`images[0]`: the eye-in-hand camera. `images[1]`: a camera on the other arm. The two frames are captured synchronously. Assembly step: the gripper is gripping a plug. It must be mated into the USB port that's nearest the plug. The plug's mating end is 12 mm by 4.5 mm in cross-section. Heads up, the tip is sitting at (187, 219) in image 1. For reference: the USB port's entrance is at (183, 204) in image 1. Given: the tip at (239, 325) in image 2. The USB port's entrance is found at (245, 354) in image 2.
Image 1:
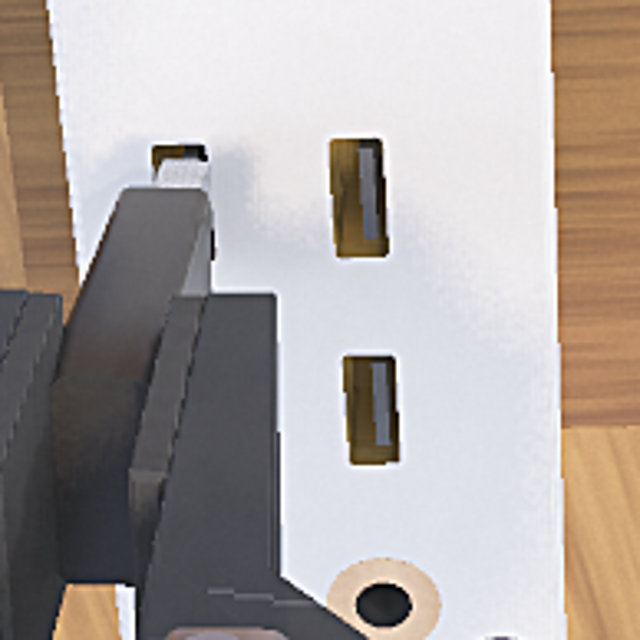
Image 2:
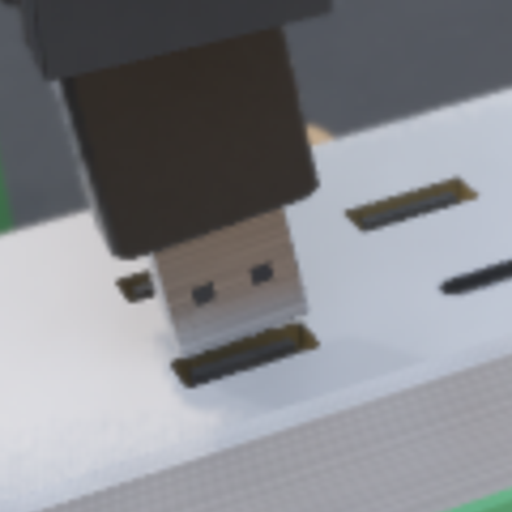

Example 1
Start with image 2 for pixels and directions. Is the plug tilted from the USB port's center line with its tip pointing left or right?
right
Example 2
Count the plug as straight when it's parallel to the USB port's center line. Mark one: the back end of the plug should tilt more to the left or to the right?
right
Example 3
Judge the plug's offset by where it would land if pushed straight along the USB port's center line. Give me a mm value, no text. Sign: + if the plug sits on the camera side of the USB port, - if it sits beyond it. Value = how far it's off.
-1
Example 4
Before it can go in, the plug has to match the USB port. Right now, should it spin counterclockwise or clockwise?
counterclockwise
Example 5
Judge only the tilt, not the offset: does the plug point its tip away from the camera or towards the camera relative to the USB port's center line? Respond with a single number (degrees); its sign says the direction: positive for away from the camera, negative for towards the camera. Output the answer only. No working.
+1.6
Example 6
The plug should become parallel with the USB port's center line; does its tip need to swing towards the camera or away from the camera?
towards
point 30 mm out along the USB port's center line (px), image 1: (131, 410)
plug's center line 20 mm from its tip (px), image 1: (151, 333)
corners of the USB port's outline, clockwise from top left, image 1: (150, 145), (205, 143), (216, 262), (162, 264)
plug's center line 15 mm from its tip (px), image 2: (201, 180)
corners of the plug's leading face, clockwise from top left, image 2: (168, 337), (295, 290), (311, 314), (181, 362)
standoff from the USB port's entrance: 3 mm
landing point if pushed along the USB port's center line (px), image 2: (243, 350)
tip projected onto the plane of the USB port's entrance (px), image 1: (191, 205)
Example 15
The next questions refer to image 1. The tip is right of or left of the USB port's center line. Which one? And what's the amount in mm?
1 mm right
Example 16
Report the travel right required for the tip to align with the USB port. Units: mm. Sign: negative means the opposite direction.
-1
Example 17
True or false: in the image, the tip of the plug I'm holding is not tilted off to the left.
True
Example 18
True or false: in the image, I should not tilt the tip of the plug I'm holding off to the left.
False
